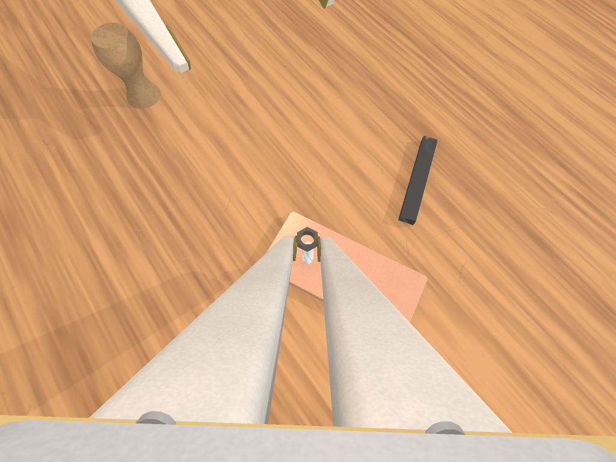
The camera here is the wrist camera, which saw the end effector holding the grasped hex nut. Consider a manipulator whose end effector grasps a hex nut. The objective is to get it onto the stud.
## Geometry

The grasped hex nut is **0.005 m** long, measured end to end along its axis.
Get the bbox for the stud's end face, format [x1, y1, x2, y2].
[302, 241, 314, 252]

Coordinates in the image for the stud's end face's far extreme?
(308, 241)

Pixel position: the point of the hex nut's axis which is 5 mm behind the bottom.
(307, 237)

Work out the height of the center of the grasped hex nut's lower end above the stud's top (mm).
7.2 mm

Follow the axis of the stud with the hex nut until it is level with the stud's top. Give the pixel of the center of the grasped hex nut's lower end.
(306, 246)

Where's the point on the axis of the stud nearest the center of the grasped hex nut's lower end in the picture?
(308, 241)

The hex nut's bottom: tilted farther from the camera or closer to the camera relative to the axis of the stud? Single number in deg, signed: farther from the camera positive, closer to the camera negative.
0.2

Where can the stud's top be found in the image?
(308, 246)

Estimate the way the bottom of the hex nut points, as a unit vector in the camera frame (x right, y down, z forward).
[-0.07, 0.38, 0.92]

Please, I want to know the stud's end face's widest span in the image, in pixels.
11 px

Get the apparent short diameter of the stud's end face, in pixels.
11 px

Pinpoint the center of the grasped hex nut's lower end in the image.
(307, 241)
